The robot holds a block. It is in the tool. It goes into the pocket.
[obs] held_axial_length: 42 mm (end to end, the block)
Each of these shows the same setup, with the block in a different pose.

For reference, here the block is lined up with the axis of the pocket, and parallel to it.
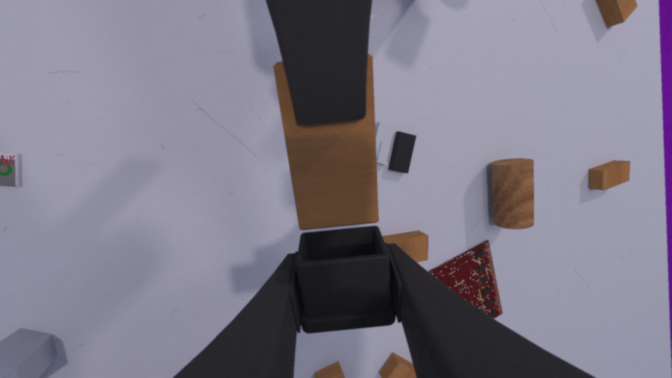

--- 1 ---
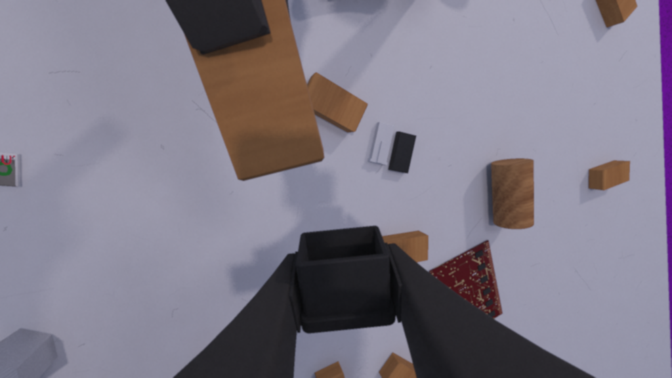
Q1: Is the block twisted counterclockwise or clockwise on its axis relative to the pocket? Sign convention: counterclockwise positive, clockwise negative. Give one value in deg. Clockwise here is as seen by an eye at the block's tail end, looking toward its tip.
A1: 2
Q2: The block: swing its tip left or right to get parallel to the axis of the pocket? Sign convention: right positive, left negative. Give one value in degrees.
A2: -8
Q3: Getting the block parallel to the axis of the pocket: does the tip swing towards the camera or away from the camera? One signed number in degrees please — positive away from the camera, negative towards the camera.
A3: 4
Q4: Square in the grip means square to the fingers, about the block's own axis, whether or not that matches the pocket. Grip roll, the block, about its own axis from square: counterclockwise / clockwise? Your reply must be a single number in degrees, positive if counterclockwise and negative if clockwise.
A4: 10
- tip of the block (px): [285, 166]
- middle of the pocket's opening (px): [340, 243]
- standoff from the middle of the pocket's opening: 26.1 mm

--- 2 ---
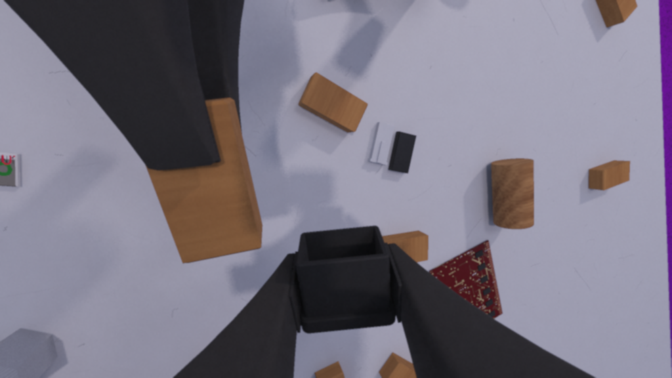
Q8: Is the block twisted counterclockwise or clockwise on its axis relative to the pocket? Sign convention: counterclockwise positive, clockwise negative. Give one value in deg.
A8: 10
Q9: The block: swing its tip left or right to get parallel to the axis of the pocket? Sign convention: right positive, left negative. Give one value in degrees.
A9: -1
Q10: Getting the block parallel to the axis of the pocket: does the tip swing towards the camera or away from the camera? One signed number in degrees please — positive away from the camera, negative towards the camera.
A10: -1
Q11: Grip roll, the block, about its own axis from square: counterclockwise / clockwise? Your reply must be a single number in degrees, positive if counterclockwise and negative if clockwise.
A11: 10
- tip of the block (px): [227, 244]
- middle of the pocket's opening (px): [340, 243]
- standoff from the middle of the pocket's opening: 2.2 mm

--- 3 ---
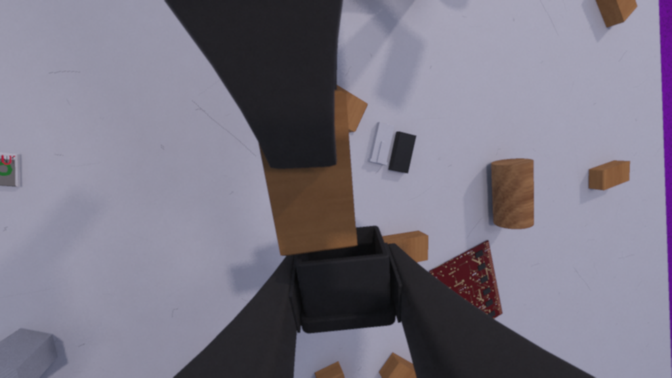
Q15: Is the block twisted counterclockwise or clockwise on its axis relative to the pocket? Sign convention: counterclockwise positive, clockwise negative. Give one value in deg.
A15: 4
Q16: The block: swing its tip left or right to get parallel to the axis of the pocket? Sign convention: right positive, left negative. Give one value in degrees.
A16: 0
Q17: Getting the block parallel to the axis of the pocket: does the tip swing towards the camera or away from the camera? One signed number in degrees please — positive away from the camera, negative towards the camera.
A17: 0
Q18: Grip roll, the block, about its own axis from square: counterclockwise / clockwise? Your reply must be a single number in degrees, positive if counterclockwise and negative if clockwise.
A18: 9
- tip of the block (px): [318, 240]
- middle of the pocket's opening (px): [340, 243]
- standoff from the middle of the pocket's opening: 1.7 mm

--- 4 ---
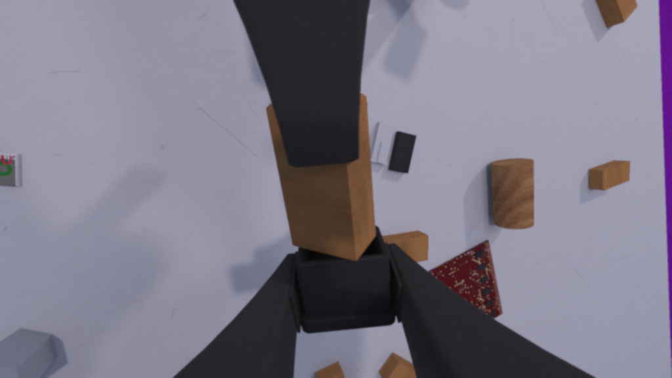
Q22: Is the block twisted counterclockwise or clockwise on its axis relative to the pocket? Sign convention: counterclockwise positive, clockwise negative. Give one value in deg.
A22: -32
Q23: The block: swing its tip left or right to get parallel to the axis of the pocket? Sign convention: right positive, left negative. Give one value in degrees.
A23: -1
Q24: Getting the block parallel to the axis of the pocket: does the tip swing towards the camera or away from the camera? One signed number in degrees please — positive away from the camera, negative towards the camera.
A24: 0
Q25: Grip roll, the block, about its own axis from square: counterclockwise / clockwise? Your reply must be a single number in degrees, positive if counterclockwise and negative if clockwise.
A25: -32
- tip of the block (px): [334, 242]
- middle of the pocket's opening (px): [340, 243]
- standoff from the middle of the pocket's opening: 0.4 mm

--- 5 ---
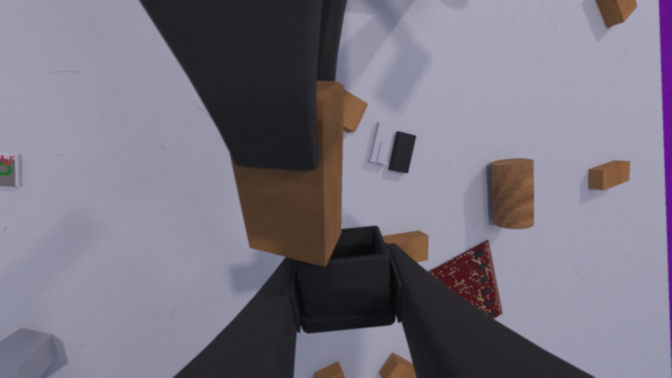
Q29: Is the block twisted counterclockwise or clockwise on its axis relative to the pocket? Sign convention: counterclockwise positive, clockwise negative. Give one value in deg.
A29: -20
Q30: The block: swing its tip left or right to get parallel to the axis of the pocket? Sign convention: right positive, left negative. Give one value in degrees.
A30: 4
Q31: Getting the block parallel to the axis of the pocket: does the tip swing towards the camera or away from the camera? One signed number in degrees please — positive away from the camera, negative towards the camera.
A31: -10
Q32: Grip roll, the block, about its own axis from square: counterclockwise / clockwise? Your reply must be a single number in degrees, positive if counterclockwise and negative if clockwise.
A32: -11
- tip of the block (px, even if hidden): [297, 242]
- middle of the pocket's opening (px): [340, 243]
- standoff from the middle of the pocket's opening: 5.1 mm

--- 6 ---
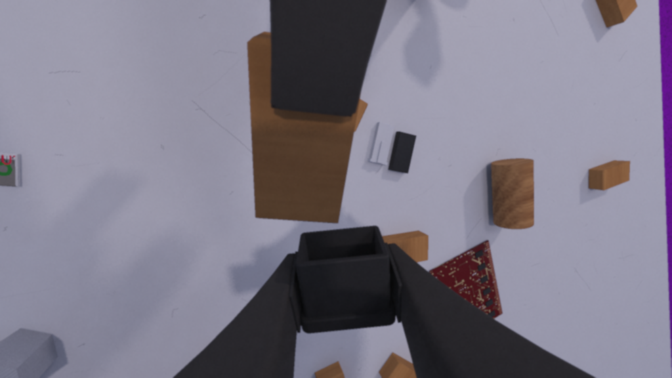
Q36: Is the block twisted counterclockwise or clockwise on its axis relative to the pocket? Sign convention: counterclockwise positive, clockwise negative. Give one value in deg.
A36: 1
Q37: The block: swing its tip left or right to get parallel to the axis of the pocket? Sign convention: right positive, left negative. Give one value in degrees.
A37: 11
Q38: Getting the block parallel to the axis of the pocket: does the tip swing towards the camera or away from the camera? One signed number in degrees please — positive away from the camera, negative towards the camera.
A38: -14
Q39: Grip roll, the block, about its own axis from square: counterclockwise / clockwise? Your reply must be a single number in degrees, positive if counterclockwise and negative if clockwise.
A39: -6
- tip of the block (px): [298, 207]
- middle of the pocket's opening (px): [340, 243]
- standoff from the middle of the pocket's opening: 13.6 mm

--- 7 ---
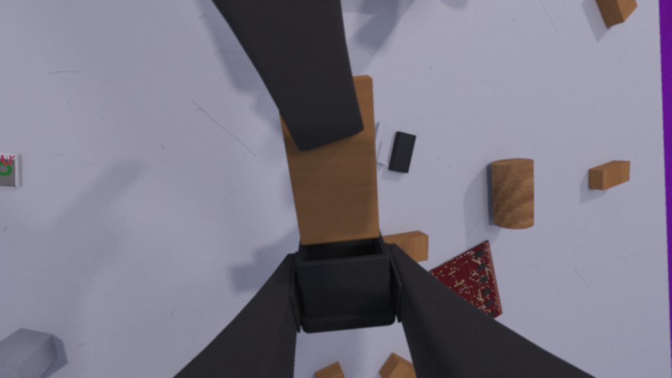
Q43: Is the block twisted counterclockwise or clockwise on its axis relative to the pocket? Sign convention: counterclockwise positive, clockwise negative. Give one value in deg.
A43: 0
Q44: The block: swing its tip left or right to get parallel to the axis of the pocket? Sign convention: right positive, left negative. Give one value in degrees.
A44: 0
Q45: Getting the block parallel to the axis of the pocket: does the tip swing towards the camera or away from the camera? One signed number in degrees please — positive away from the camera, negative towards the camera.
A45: 0
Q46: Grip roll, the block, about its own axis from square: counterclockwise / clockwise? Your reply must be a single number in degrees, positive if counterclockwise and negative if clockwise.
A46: 0
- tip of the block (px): [339, 230]
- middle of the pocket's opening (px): [340, 243]
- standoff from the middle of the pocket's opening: 4.5 mm
